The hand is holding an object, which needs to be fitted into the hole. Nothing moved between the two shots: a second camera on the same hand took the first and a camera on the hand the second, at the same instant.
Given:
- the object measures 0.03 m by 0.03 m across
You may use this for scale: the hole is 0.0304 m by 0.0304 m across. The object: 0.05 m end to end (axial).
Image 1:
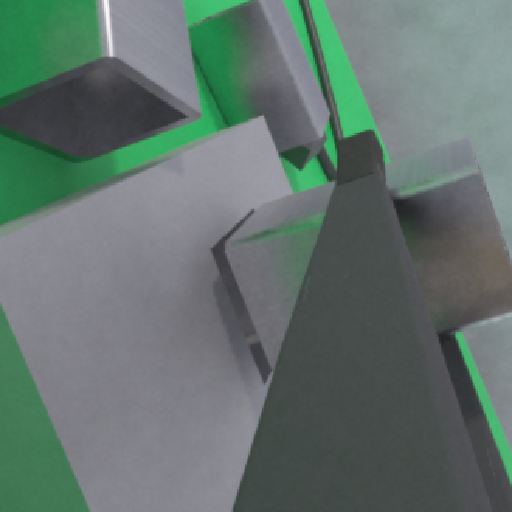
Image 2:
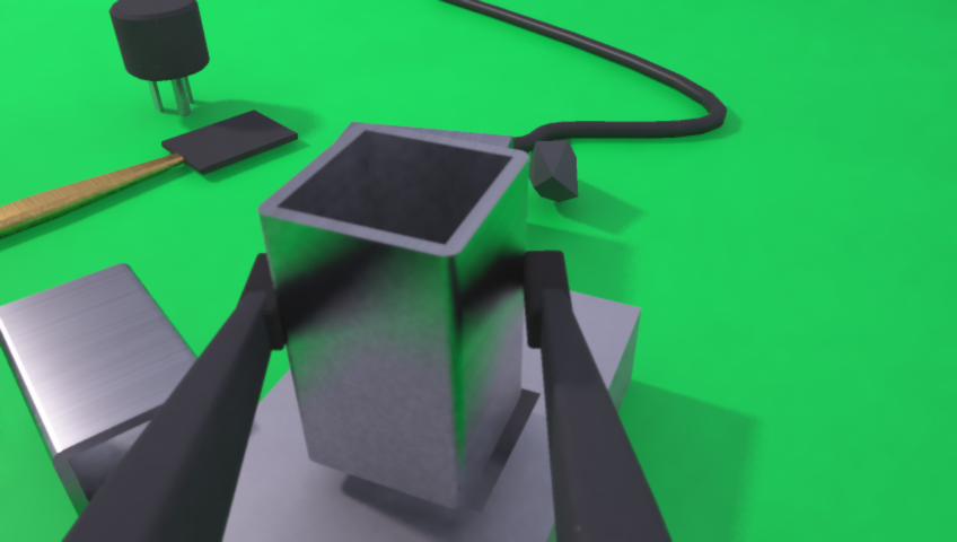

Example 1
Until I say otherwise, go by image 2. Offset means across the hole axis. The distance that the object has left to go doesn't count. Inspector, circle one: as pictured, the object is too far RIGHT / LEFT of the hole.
Left
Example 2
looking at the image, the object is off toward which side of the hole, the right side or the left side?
the left side
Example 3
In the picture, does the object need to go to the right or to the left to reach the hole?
It needs to go to the right.
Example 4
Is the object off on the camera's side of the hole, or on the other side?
the camera's side
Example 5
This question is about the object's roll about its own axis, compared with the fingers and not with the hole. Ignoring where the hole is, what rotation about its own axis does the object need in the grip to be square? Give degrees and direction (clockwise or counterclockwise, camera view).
22° counterclockwise
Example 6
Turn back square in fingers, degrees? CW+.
-22°
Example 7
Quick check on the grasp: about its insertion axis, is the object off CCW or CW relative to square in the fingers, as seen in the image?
CW
